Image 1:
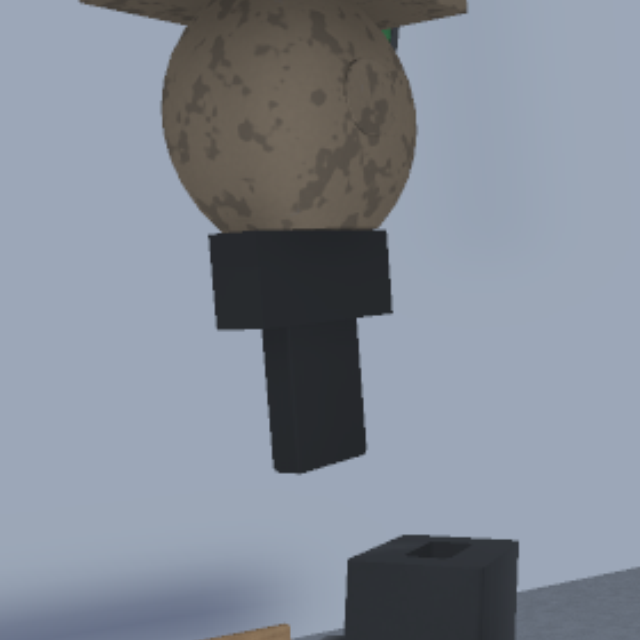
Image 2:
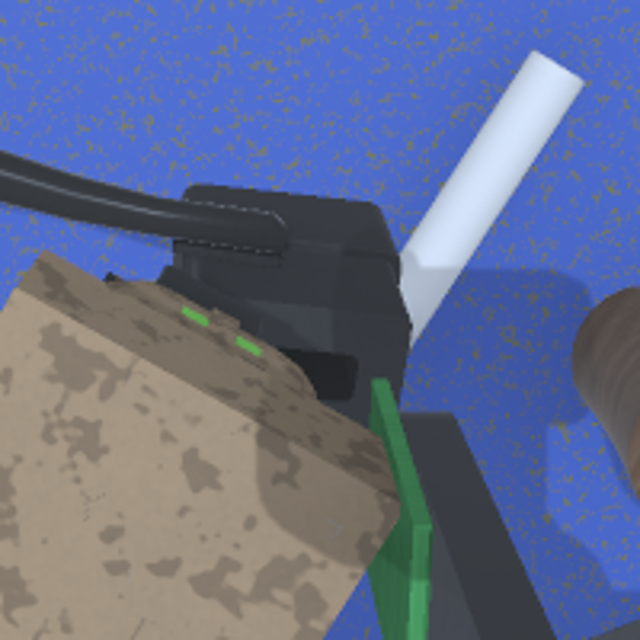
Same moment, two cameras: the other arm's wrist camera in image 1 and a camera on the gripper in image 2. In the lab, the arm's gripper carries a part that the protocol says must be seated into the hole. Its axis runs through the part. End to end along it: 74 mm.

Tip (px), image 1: (322, 462)
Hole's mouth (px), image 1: (440, 549)
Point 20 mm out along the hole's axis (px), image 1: (446, 416)
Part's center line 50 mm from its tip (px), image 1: (292, 96)
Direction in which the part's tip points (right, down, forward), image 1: [0.06, 0.99, 0.09]
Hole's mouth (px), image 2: (297, 373)
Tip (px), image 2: (206, 305)
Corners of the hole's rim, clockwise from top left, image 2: (242, 343), (360, 355), (352, 403), (235, 390)
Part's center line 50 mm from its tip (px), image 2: (153, 453)
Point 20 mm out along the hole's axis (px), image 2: (311, 441)
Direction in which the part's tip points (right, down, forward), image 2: [0.14, -0.21, 0.97]
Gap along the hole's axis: 13.2 mm
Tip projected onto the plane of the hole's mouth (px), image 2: (202, 267)
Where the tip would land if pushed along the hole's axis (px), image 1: (317, 559)
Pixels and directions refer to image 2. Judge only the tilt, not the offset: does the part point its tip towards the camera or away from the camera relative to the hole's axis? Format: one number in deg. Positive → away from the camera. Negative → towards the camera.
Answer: +7
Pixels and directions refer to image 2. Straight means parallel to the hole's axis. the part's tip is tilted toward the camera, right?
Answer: no
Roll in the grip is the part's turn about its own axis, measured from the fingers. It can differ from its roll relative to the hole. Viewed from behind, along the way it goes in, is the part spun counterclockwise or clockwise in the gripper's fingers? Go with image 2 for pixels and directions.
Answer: clockwise
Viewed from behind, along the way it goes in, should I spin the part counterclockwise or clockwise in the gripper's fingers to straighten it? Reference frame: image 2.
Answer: counterclockwise
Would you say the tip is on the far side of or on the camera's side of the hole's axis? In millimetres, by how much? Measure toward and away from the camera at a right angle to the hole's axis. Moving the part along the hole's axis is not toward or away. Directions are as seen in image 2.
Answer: Camera's side, 17.0 mm
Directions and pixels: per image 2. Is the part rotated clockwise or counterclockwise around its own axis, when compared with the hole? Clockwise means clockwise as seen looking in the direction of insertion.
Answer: Clockwise
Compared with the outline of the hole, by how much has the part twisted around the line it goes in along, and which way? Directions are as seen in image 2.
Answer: Clockwise, 21°.
